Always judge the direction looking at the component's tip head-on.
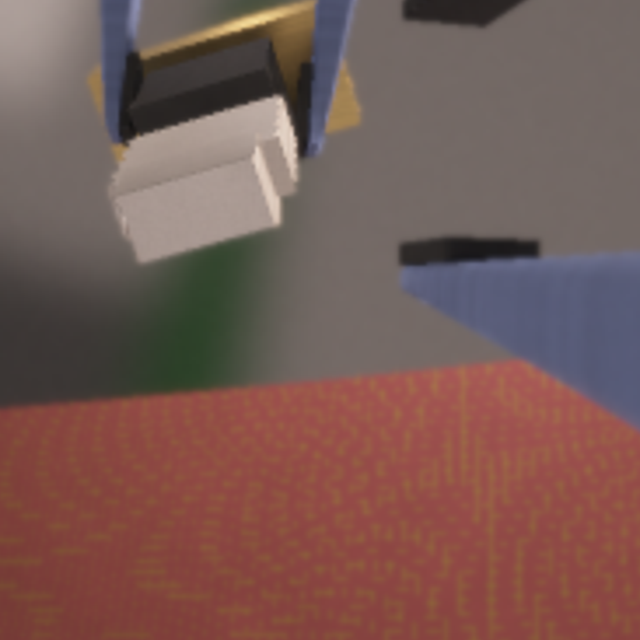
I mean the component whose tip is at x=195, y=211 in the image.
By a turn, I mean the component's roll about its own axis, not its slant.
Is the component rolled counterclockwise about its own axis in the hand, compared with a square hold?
Yes

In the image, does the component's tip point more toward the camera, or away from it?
Toward

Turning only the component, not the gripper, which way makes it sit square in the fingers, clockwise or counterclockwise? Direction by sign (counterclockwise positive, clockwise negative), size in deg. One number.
-21
